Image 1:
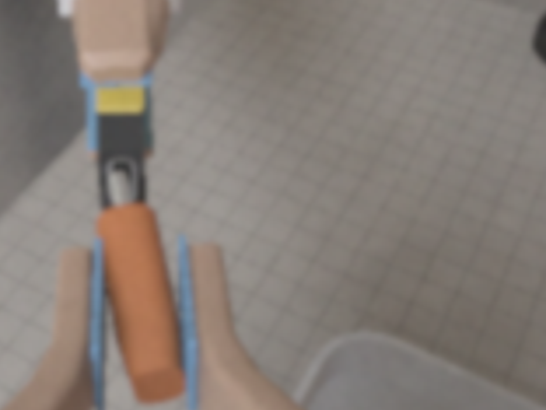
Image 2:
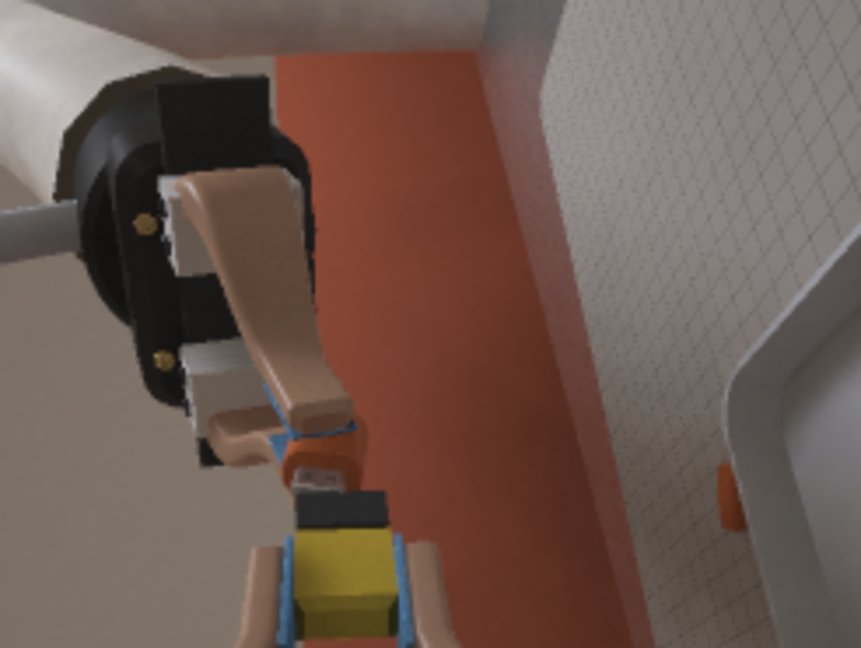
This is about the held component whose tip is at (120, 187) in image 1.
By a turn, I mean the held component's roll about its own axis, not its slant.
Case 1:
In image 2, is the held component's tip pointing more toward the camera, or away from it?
Toward
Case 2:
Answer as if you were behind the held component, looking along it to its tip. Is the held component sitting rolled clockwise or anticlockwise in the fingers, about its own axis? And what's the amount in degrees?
6° anticlockwise
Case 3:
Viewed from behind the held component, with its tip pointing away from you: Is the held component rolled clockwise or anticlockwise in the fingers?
Anticlockwise
